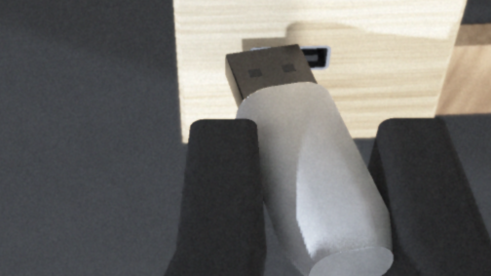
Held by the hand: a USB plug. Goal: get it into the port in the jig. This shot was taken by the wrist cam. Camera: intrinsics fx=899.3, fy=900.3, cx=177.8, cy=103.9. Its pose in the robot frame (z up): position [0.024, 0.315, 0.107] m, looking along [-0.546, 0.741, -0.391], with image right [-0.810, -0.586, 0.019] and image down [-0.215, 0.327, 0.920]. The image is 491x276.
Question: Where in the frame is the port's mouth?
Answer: (289, 58)
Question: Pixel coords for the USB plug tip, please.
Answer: (261, 58)
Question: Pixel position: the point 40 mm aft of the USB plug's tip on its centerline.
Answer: (345, 254)
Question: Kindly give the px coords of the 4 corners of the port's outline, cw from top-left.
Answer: (252, 50), (328, 47), (325, 67), (251, 69)
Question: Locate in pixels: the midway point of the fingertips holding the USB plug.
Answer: (311, 159)
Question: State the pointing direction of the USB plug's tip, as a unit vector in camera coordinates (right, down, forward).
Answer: [-0.20, -0.66, 0.73]
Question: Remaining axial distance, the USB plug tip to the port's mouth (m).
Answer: 0.0034 m
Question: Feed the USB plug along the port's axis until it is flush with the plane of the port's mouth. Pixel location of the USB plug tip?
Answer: (259, 43)
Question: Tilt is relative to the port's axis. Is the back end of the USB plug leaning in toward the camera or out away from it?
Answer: toward
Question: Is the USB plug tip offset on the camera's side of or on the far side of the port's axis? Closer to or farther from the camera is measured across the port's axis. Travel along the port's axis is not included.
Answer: camera's side
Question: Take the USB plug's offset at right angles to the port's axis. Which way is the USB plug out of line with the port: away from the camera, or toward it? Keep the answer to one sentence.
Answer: It is out of line toward the camera.
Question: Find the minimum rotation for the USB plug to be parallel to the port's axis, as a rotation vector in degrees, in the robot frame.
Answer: [-13, 4, 3]
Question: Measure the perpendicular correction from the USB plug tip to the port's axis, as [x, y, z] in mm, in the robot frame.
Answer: [-6.2, -0.1, 1.1]
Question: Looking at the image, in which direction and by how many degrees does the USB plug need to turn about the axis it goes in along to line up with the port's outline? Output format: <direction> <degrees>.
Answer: counterclockwise 2
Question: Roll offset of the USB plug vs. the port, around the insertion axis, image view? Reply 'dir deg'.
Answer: cw 2
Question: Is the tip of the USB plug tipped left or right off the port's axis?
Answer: left
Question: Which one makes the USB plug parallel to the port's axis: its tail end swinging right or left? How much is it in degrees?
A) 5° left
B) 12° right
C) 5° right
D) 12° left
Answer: D
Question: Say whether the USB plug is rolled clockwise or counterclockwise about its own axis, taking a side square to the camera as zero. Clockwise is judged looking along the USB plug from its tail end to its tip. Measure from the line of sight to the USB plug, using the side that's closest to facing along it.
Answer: clockwise
